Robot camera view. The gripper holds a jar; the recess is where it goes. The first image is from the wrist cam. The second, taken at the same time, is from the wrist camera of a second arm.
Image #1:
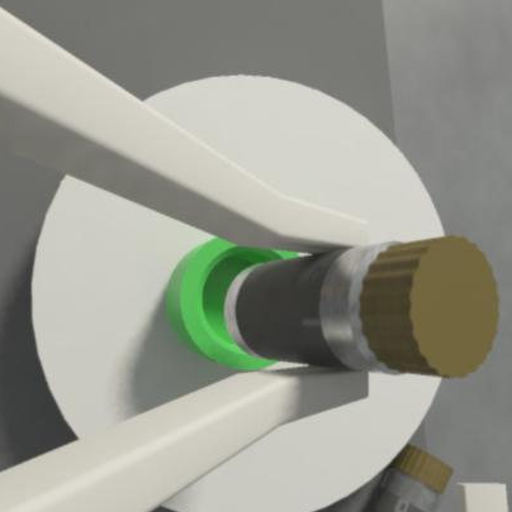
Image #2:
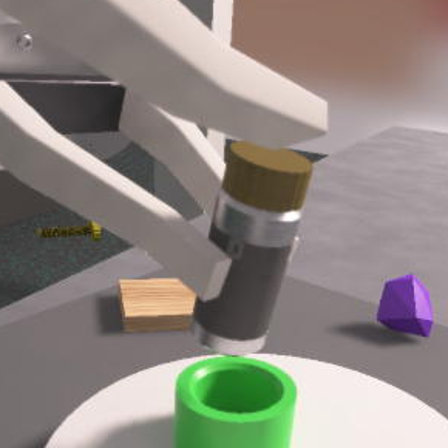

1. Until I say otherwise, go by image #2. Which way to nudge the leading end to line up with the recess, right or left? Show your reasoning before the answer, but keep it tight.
Leading end at [226, 336], recess at [236, 386]
Gap along the axis ≈ 19.9 mm
Pushed straight in, it lands at [223, 385]
Its miss has a component of 13.7 px left
Scale that way ≈ 2.77 px/mm
Offset = 13.7 / 2.77 = 4.9 mm
Answer: Right
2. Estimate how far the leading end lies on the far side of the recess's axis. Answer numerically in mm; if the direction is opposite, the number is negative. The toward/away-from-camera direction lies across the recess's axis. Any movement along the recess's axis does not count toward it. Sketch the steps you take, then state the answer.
Image #2: leading end at [226, 336], recess at [236, 386]
Image #1: leading end at [264, 311], recess at [251, 299]
Let g be the gap along the axis, d the offset away from image #2's camera, and s the offset to the right in image #2
s ≈ -4.9 mm
In image #2 it looks 16.6 mm out along the axis: 0.85 g + 0.53 d + 0.01 s = 16.6
In image #1 it looks 3.4 mm across the axis (down is positive): -0.79 d - 0.61 s = 3.4
Solving: g = 19.9 mm, d = -0.5 mm
Answer: -0.5
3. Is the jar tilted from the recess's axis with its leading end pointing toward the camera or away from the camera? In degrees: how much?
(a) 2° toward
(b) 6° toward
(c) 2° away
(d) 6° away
d
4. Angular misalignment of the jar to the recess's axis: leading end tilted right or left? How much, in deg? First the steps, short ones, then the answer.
Leading end at [226, 336]
50 mm back along its center line: [260, 202]
If it were straight, that would be at [236, 193]
The difference has a component of 24.2 px right
At about 3.28 px/mm, that's 24.2 / 3.28 = 7.4 mm
Its back end leans asin(7.4 / 50) = 9° that way, so its leading end points left
Answer: Left, 9°
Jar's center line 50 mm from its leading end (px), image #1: [397, 308]
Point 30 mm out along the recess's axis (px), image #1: [290, 297]
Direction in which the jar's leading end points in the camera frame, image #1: [-0.61, 0.01, 0.79]
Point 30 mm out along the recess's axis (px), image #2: [243, 311]
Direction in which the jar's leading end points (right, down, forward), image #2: [-0.24, 0.82, 0.52]
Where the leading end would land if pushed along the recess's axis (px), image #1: [241, 311]
